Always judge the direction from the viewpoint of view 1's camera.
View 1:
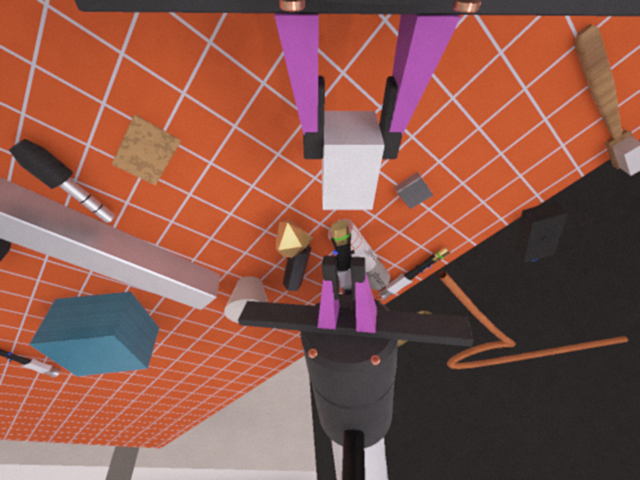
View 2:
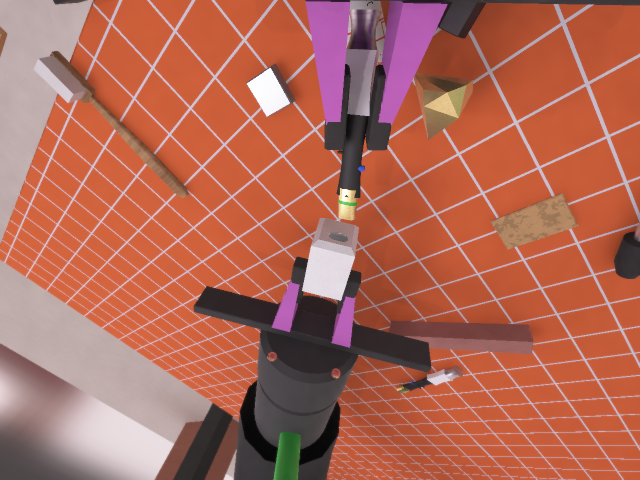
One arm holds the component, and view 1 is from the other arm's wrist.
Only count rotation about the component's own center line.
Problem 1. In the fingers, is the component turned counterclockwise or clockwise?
counterclockwise
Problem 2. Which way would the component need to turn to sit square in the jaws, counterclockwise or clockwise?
clockwise
